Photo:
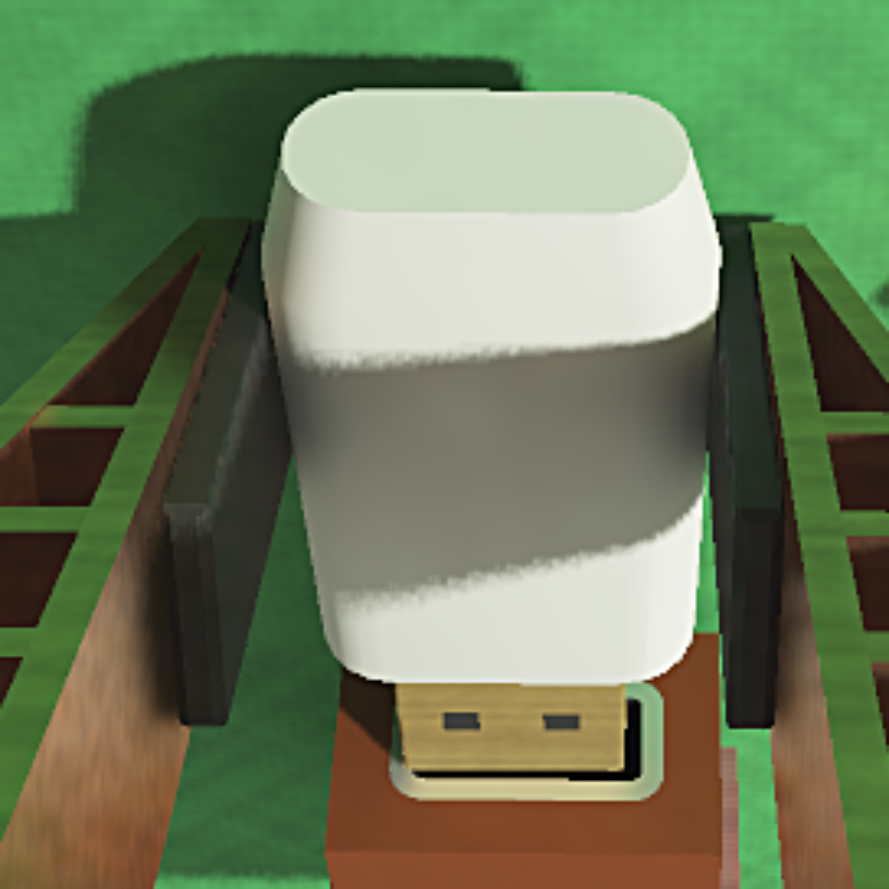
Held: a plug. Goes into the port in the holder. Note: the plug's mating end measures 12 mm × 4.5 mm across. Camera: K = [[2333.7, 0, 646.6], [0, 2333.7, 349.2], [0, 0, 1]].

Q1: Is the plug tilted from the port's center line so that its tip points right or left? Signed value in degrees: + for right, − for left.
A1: 0

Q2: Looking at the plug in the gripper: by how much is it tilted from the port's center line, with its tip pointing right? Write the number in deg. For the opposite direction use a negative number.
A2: 0

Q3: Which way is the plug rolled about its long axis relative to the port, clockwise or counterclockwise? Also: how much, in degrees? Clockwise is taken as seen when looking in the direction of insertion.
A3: Counterclockwise, 1°

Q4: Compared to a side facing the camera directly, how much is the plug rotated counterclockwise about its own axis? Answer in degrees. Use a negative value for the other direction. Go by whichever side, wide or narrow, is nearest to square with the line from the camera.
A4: -4

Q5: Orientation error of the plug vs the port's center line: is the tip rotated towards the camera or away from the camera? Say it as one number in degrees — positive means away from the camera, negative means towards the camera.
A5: 0

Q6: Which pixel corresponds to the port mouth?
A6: [528, 738]

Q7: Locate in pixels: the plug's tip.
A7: [515, 735]

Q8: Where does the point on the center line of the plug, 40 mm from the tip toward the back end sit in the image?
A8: [492, 273]

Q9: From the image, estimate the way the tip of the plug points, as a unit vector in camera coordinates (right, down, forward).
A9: [-0.02, 0.61, 0.79]

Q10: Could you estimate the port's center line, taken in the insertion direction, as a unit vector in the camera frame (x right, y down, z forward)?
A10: [-0.01, 0.61, 0.79]

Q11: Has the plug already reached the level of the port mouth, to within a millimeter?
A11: Yes

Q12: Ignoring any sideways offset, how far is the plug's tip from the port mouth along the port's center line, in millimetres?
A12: 0.2 mm

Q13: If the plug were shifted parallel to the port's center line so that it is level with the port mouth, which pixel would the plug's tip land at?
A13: [515, 737]
